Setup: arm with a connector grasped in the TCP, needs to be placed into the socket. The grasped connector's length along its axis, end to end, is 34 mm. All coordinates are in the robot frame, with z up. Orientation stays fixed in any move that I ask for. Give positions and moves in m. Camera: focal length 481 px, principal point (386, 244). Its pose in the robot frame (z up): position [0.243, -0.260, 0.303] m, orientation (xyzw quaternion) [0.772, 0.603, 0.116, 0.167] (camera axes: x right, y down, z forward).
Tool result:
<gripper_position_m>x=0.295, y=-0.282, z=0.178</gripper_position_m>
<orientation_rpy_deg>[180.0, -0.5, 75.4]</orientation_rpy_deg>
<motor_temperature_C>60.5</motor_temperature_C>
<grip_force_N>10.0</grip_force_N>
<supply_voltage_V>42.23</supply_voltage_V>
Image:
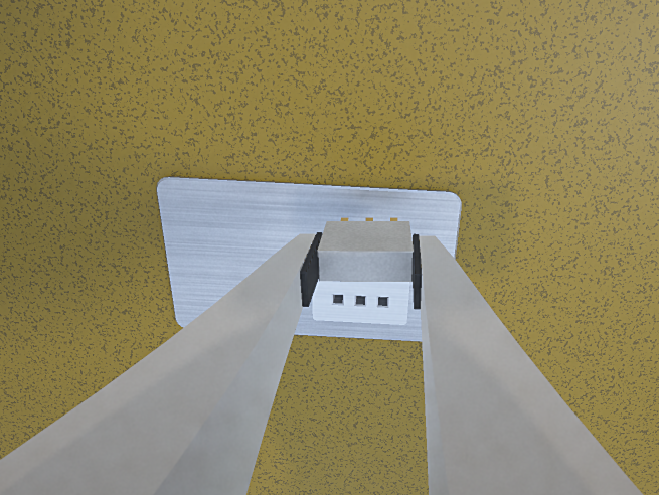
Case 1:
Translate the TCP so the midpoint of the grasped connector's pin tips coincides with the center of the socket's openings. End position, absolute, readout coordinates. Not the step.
x=0.323, y=-0.293, z=0.178
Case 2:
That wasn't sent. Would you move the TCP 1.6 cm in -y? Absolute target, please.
x=0.295, y=-0.298, z=0.178
